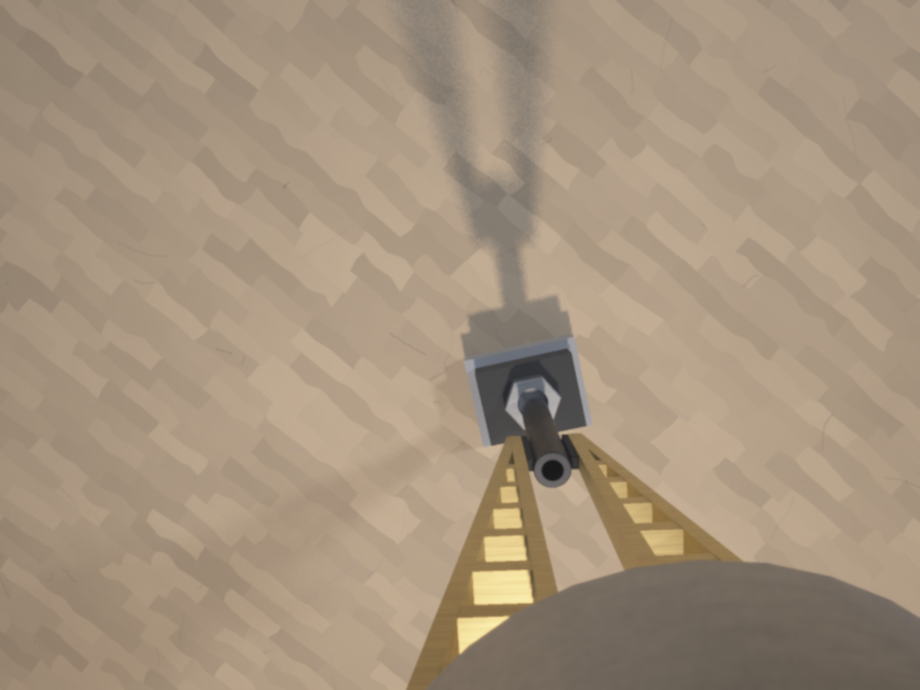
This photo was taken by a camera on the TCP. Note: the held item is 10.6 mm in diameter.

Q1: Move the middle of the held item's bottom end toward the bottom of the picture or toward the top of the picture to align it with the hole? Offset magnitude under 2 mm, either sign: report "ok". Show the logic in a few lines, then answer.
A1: Tip at (535,411), hole at (533,403)
Gap along the axis ≈ 7.0 mm
Pushed straight in, it lands at (533,407)
Its miss has a component of 3.4 px toward the bottom of the picture
Scale that way ≈ 2.48 px/mm
Offset = 3.4 / 2.48 = 1.4 mm
Answer: ok

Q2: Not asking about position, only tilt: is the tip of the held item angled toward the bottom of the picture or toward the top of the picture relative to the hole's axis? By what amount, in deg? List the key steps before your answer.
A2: Tip at (535,411)
50 mm back along its center line: (549,459)
If it were straight, that would be at (551,454)
The difference has a component of 5.1 px toward the bottom of the picture
At about 3.29 px/mm, that's 5.1 / 3.29 = 1.6 mm
Its back end leans asin(1.6 / 50) = 2° that way, so its tip points toward the top of the picture
Answer: up, 2°

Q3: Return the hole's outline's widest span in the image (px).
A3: 32 px

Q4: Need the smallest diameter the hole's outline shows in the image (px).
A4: 30 px

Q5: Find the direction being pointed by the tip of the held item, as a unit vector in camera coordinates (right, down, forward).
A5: [0.05, -0.16, 0.99]

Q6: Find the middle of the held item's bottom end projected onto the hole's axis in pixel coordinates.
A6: (534,408)
